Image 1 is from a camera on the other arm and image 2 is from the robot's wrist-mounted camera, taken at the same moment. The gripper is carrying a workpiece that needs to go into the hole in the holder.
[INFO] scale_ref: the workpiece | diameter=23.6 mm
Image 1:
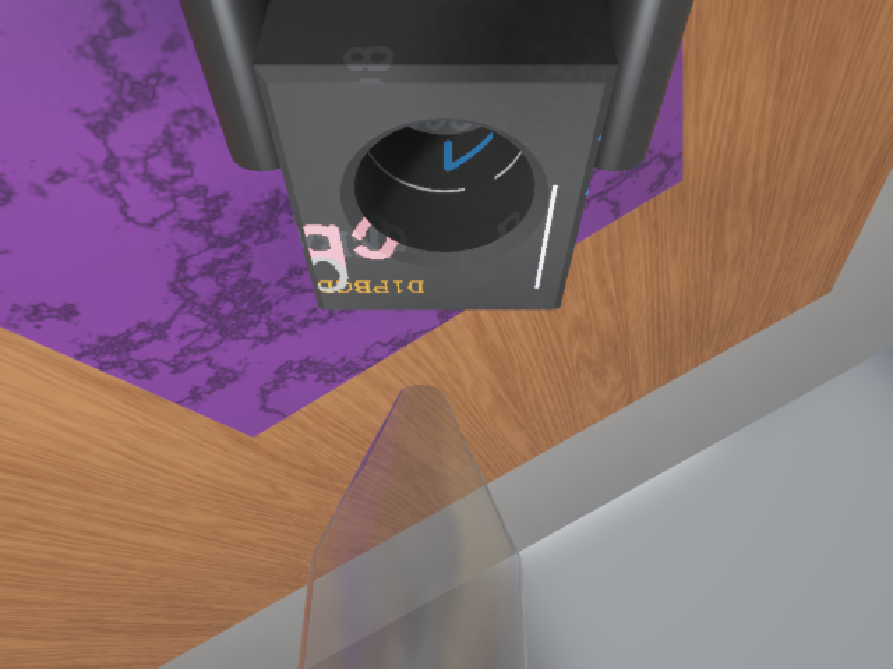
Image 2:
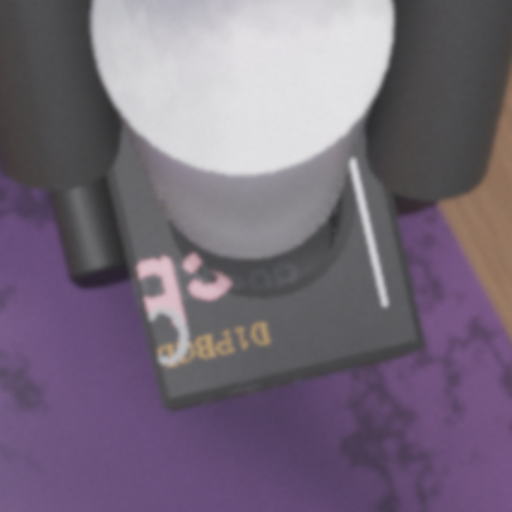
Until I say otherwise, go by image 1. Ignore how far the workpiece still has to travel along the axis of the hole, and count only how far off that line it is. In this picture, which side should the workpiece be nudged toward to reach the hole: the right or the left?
It should be nudged toward the right.

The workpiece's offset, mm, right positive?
-2.8 mm

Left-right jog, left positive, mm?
-2.8 mm

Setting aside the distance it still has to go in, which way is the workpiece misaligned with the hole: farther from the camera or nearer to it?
Farther
